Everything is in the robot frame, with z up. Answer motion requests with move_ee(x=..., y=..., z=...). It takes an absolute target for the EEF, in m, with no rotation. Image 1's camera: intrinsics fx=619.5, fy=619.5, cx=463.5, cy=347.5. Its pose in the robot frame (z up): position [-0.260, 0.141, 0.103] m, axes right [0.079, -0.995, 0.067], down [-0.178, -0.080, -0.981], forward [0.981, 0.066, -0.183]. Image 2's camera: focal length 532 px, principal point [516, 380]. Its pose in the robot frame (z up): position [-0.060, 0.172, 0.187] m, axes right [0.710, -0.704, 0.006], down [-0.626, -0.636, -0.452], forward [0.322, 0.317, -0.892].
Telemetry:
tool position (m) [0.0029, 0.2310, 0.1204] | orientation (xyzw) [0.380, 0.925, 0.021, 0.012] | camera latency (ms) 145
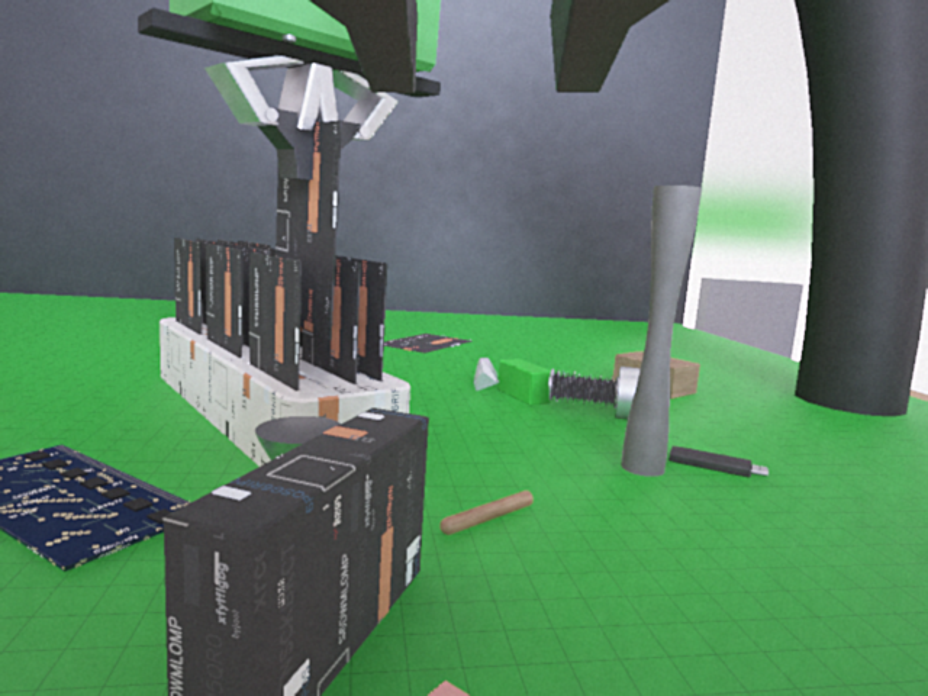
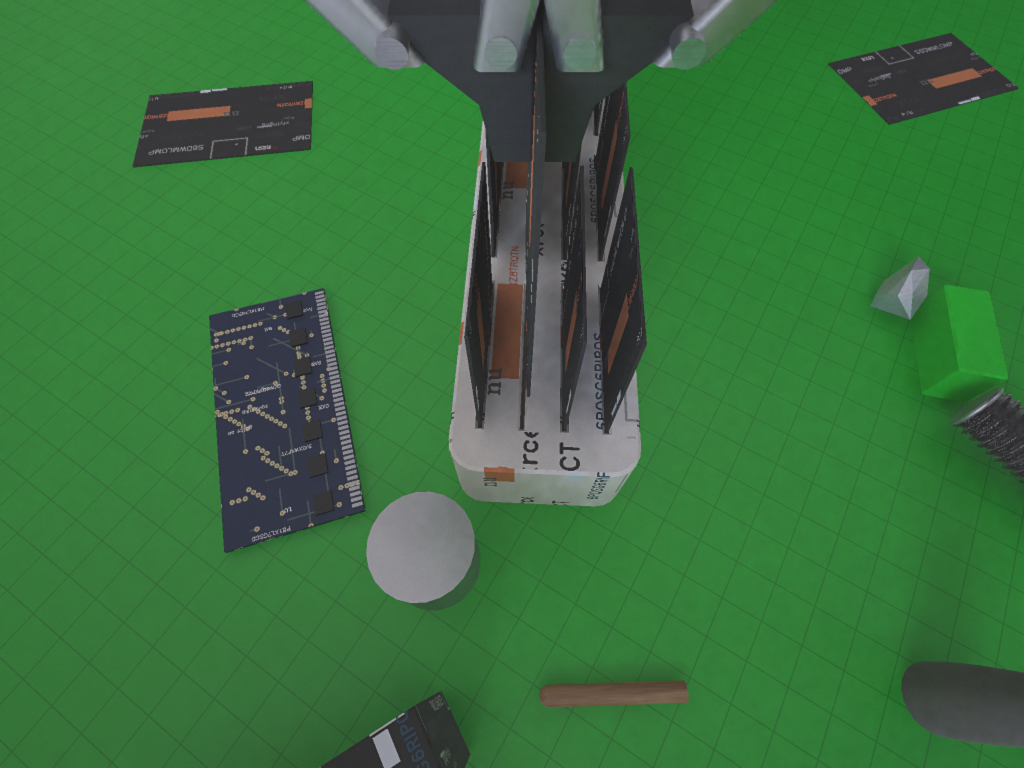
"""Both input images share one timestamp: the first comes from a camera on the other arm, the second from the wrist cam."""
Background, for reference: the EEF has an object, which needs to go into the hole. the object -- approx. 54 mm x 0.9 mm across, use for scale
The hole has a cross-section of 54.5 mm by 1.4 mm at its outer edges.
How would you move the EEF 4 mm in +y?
move_ee(x=0.0029, y=0.2350, z=0.1204)
